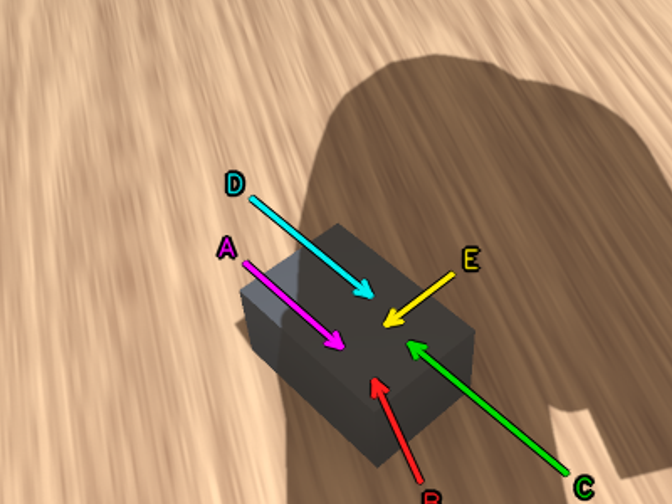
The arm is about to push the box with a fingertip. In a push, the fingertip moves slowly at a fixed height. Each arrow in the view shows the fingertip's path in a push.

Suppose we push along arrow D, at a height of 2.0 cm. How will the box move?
It slides, and turns clockwise by about 20° (seen from above).
